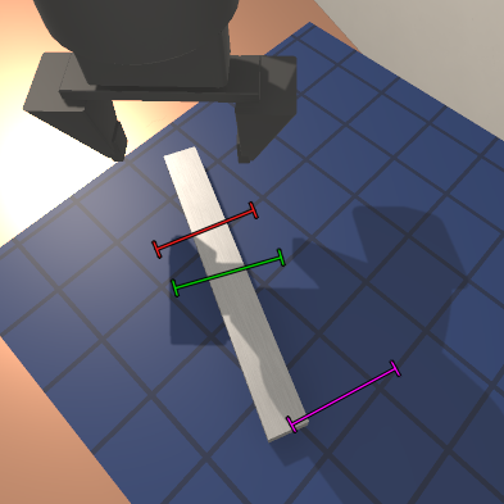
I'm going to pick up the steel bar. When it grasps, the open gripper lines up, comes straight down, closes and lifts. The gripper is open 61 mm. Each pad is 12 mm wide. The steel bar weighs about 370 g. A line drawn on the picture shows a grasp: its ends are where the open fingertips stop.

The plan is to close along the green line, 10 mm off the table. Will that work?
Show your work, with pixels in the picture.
Open fingertips: (175, 288) and (281, 257)
Way in: clear.
The fingers overlap it by 4 mm from their tips.
Width at the pads: 21 mm
Once gripped, the pads press on it head-on.
Weight: about 370 g
Center of mass: (226, 274), 1 mm horizontally from the middle of where it's gripped
The pads can hold that.
Answer: Yes.
